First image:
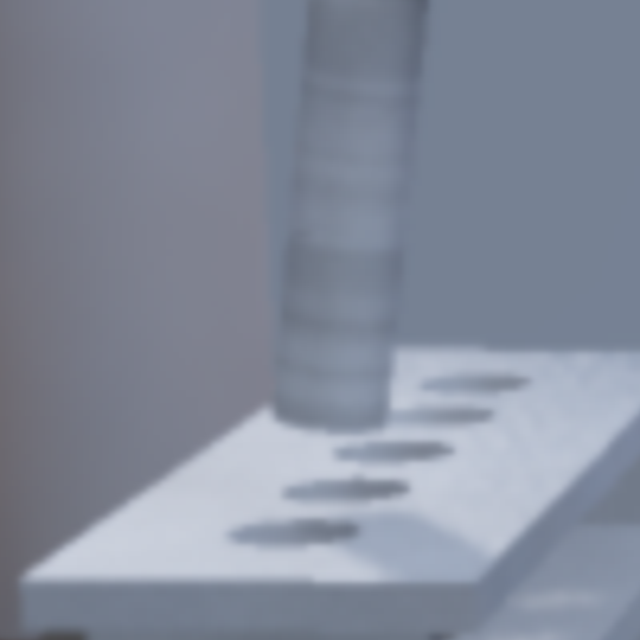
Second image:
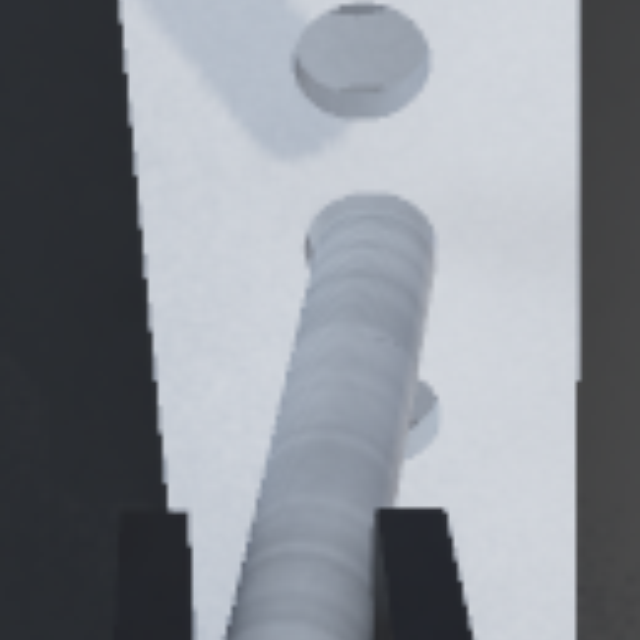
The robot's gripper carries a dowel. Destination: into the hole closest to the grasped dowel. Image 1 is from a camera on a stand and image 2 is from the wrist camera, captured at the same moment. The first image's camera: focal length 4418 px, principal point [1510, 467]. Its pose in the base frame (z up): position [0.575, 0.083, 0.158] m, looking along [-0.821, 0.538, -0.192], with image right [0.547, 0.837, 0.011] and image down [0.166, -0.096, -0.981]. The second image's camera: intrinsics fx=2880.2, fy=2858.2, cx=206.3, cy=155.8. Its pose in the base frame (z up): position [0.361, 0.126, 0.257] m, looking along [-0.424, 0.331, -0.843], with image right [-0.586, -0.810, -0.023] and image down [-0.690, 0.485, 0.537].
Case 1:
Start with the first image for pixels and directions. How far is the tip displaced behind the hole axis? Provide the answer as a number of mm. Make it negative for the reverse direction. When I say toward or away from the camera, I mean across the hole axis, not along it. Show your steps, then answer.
The first image: tip at [329, 420], hole at [346, 490]
The second image: tip at [375, 259], hole at [370, 246]
Let g be the gap along the axis, d the offset away from the first image's camera, and s the offset to the right in the first image
s ≈ -1.0 mm
In the first image it looks 5.0 mm out along the axis: 0.98 g + 0.19 d = 5.0
In the second image it looks 0.9 mm out along the axis: 0.56 g + 0.8 d + 0.2 s = 0.9
Solving: g = 5.6 mm, d = -2.5 mm
Final answer: -2.5

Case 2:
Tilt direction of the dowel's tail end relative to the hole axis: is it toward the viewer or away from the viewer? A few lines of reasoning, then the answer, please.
If it were straight, the dowel would be seen about 80° from end-on
It's seen about 77° from end-on
Its tail end leans 80 - 77 = 3° toward the viewer, so its tip points away from the viewer
Final answer: toward

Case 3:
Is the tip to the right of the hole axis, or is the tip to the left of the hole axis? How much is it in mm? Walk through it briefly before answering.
Tip at [329, 420], hole at [346, 490]
Gap along the axis ≈ 5.7 mm
Pushed straight in, it lands at [332, 498]
Its miss has a component of 14.0 px to the left
Scale that way ≈ 14.35 px/mm
Offset = 14.0 / 14.35 = 1.0 mm
Final answer: 1.0 mm left

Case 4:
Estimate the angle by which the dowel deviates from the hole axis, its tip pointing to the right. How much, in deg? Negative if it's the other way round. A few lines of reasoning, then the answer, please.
Tip at [329, 420]
20 mm back along its center line: [355, 146]
If it were straight, that would be at [317, 142]
The difference has a component of 37.1 px to the right
At about 14.64 px/mm, that's 37.1 / 14.64 = 2.5 mm
Its tail end leans asin(2.5 / 20) = 7° that way, so its tip points to the left
Final answer: -7
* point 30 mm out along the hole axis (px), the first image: [329, 76]
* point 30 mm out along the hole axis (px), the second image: [382, 527]
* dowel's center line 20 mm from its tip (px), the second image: [339, 440]
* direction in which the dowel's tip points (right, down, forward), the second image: [0.16, -0.52, 0.84]
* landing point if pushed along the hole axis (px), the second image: [373, 212]
